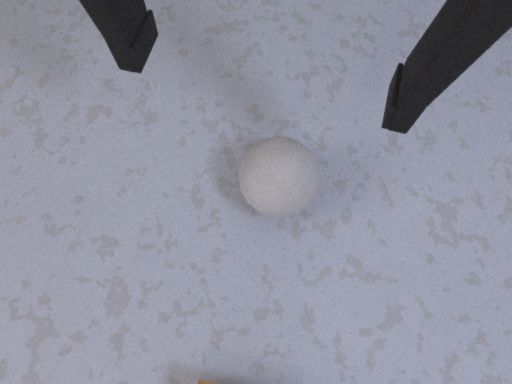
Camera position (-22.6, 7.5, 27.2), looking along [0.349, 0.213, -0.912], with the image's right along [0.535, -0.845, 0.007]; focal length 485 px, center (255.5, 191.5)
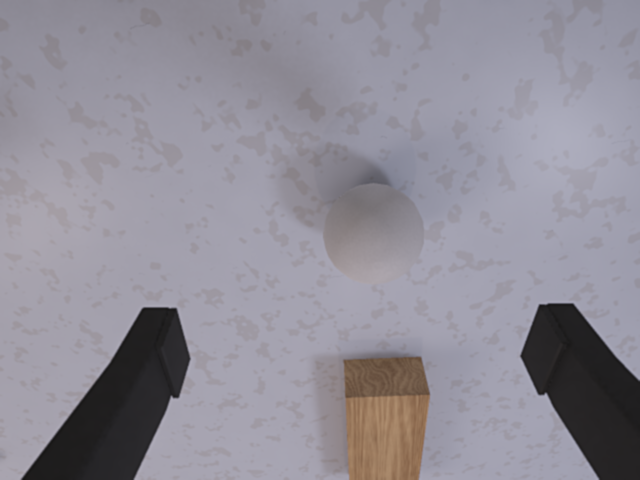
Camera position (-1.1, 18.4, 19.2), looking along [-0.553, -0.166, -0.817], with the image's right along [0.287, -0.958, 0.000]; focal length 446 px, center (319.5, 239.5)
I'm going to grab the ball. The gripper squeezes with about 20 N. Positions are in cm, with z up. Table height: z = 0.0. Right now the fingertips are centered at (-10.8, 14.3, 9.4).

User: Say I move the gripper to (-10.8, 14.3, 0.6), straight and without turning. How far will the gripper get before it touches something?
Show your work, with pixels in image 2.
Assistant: Path of the gripper's tip: (355, 332) to (343, 194)
Height above the table: 9.4 cm to 0.6 cm
Nothing is in the way.
Answer: All the way

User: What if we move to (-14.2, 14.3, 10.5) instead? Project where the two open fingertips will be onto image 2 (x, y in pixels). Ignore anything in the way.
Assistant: (164, 423) and (486, 420)

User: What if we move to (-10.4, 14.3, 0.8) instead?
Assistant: (230, 190) and (463, 188)

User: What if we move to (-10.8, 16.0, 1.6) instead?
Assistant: (188, 198) and (429, 195)

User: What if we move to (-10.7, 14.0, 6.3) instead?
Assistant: (212, 272) and (505, 269)

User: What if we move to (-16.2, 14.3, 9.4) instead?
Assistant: (168, 425) and (452, 423)

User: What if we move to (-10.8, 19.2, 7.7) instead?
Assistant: (48, 266) and (378, 263)

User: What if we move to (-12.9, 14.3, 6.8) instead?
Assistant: (194, 318) and (473, 315)

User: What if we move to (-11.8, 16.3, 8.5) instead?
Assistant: (127, 320) and (449, 316)
